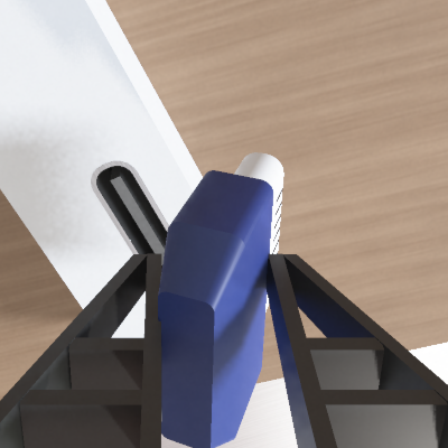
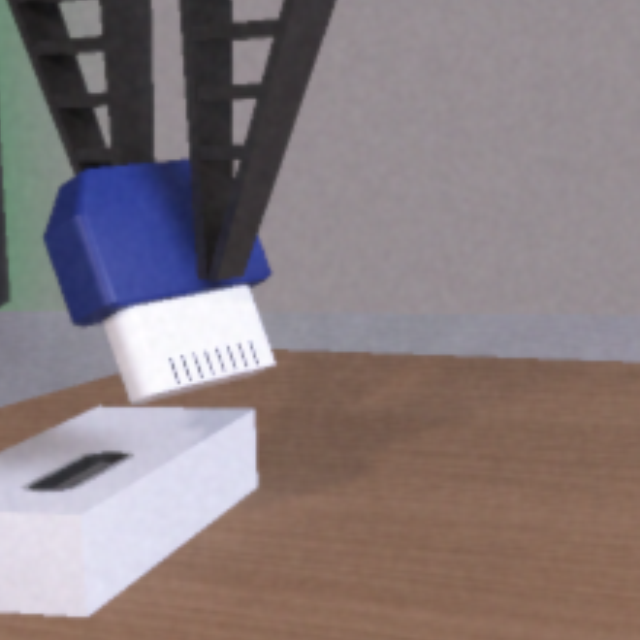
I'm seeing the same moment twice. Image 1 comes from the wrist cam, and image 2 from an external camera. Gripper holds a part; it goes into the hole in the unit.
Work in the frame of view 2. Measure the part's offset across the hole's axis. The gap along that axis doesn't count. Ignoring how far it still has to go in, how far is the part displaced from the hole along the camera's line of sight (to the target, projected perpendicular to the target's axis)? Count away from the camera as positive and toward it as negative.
-7.2 mm

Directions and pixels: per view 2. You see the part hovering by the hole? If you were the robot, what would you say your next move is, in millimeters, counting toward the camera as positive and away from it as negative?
-7.2 mm
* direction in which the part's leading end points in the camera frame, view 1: [0.39, -0.40, 0.83]
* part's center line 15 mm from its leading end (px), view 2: [168, 278]

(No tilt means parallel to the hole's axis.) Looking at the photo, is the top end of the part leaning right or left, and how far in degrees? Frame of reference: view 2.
Left, 16°

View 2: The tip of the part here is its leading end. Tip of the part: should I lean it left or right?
Left.
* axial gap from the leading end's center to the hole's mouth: 12.4 mm

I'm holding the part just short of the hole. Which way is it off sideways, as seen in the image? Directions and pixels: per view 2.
Right.
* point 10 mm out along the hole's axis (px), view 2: [75, 399]
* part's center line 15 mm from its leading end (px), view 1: [227, 291]
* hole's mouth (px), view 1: [143, 227]
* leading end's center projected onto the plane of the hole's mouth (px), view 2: [209, 475]
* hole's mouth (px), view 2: [80, 470]
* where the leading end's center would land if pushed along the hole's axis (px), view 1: [249, 184]

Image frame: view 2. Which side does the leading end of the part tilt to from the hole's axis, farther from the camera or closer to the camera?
closer

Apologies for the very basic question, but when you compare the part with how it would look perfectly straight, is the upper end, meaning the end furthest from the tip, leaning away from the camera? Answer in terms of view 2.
Yes
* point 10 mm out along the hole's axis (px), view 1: [141, 264]
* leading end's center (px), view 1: [259, 227]

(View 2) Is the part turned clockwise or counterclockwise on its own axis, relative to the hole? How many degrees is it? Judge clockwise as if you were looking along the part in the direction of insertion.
27 degrees clockwise
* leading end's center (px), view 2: [205, 384]
